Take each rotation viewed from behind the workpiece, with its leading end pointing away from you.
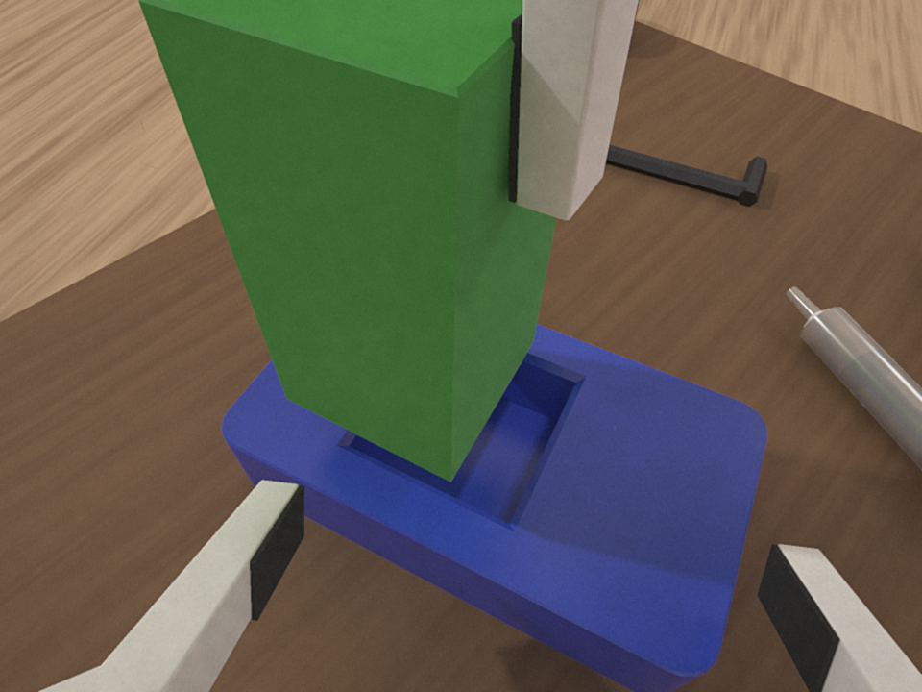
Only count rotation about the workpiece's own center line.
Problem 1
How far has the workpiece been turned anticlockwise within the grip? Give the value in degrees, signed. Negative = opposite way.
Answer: 4
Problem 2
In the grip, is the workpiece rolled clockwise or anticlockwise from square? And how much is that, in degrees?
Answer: 4° anticlockwise
